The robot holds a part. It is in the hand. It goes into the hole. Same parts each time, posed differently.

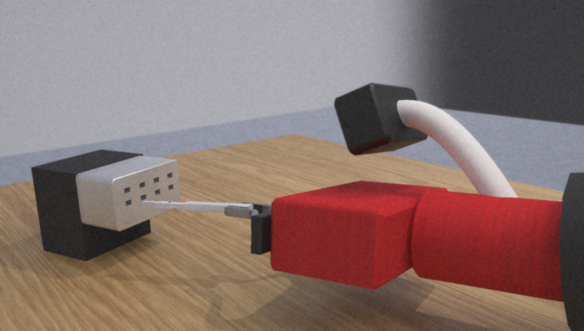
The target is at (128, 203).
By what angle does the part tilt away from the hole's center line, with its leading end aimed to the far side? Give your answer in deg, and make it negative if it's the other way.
-15.1
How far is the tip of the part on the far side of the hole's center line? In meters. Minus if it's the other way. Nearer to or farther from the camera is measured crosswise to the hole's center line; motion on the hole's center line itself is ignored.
-0.0018
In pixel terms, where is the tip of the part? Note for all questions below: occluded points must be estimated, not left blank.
(143, 203)
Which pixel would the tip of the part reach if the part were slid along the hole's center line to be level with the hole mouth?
(126, 200)
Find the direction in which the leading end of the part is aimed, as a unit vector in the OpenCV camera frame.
[-0.97, -0.02, 0.26]

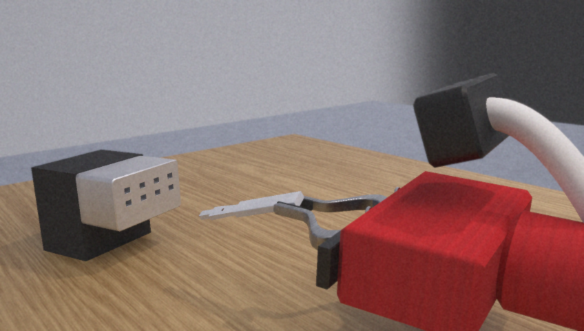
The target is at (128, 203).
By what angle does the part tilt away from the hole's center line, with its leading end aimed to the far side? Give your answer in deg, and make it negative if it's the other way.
+6.6
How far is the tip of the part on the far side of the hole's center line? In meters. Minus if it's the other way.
+0.0011
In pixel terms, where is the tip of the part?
(201, 215)
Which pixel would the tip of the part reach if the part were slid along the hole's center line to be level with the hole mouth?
(130, 203)
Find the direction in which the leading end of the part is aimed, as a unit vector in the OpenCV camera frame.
[-0.81, 0.17, 0.57]

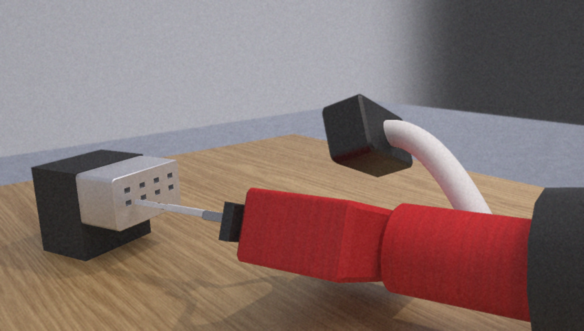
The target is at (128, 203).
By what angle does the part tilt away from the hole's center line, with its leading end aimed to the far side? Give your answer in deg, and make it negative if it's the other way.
-2.4
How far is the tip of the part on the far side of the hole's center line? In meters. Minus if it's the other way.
+0.0036
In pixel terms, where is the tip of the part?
(137, 201)
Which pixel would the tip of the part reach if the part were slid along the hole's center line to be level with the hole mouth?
(133, 201)
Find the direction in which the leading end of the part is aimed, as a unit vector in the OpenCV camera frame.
[-0.87, -0.10, 0.48]

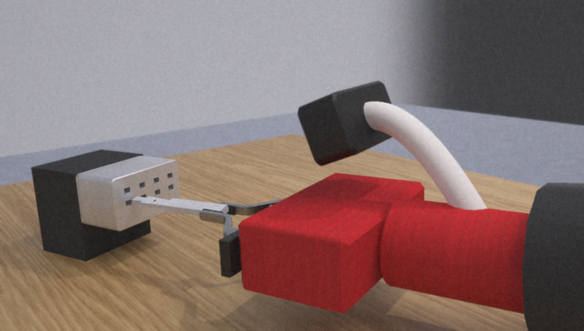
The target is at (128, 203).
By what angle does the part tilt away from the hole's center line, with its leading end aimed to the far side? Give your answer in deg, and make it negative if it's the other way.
-1.6
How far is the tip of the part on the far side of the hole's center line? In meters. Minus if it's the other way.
+0.0034
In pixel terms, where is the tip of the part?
(134, 200)
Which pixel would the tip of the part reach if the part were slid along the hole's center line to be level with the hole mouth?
(133, 200)
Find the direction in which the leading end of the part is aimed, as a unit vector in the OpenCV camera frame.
[-0.87, -0.07, 0.49]

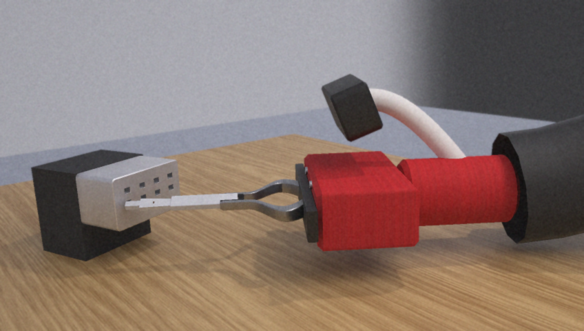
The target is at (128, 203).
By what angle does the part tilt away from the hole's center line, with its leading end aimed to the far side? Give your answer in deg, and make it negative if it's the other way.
-32.3
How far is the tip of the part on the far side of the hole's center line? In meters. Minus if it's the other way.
-0.0036
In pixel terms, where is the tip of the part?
(125, 205)
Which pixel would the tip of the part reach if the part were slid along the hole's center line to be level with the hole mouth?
(123, 205)
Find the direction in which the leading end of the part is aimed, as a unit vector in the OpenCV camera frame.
[-1.00, 0.05, -0.04]

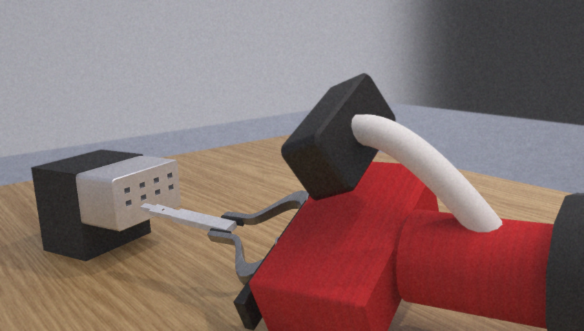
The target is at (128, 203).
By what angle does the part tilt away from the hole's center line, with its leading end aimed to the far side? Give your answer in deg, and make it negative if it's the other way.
0.0
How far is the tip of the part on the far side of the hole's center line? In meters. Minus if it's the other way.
+0.0013
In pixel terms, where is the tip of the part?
(143, 206)
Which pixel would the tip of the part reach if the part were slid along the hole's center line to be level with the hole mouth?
(129, 204)
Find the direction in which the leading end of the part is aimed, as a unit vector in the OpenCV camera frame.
[-0.84, -0.14, 0.52]

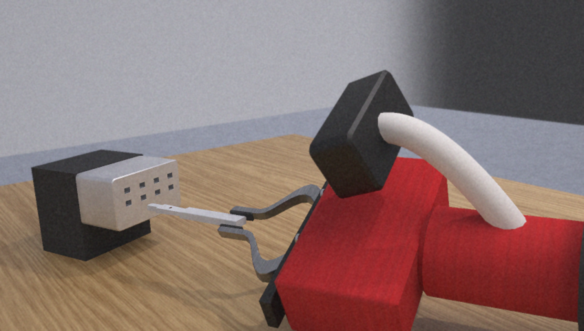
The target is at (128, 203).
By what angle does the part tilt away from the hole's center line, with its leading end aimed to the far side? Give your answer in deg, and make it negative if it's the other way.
-0.2
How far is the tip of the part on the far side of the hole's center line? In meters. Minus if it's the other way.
-0.0001
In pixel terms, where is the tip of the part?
(149, 206)
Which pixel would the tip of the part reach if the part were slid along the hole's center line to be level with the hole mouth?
(128, 203)
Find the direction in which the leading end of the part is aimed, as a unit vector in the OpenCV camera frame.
[-0.85, -0.09, 0.51]

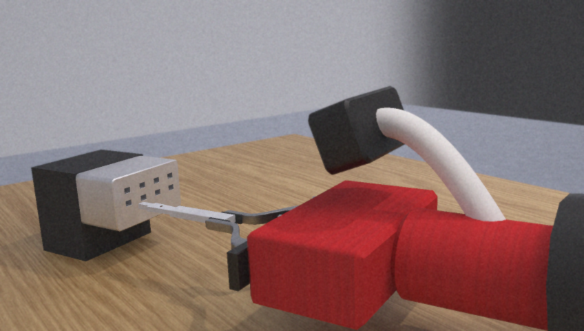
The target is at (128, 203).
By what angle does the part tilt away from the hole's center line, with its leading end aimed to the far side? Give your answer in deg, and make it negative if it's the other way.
0.0
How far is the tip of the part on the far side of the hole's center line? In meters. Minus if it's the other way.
0.0000
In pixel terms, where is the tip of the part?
(140, 205)
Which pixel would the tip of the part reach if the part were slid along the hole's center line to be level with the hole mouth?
(128, 203)
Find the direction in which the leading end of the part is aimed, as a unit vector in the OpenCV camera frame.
[-0.85, -0.09, 0.51]
